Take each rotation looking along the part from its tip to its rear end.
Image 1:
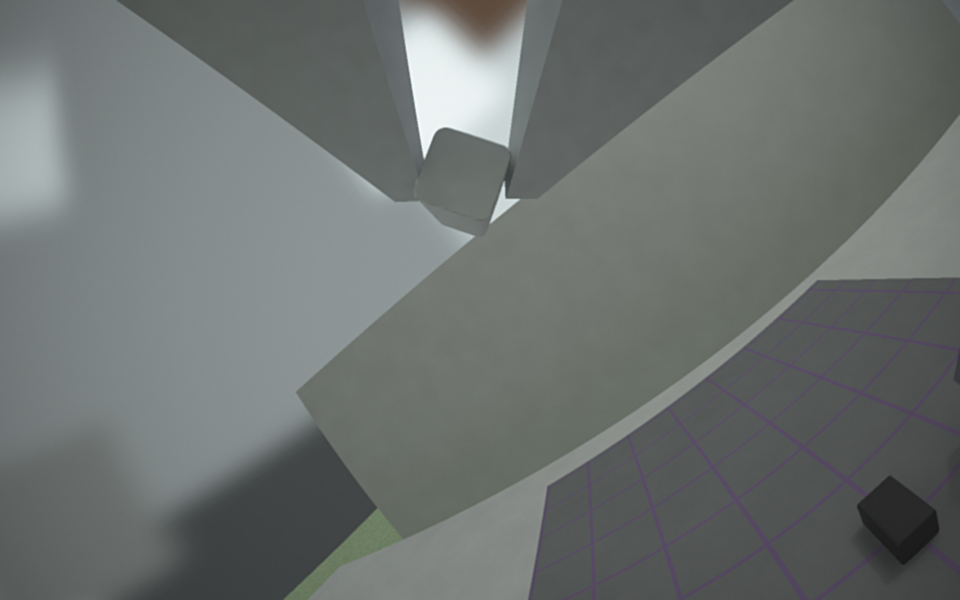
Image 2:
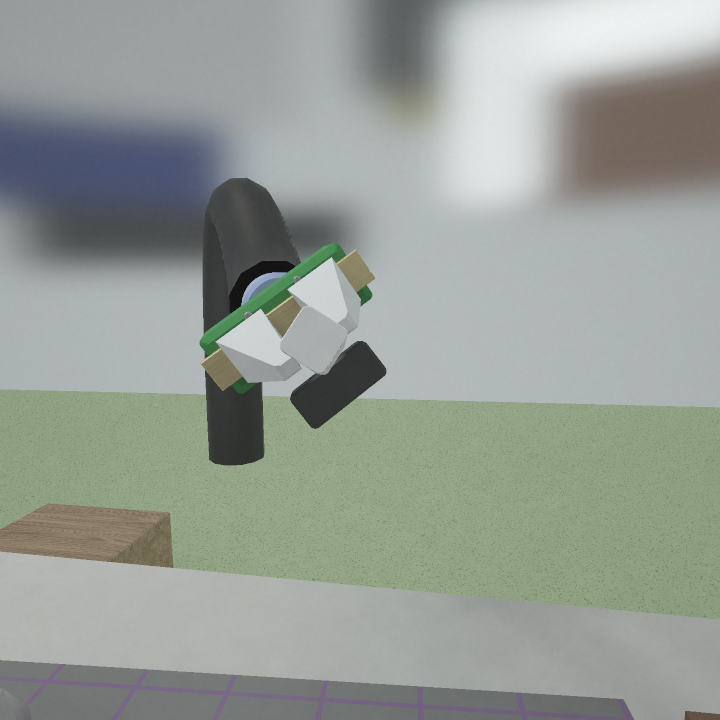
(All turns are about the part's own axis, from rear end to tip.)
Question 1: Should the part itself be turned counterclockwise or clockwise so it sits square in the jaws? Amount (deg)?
clockwise, 21°
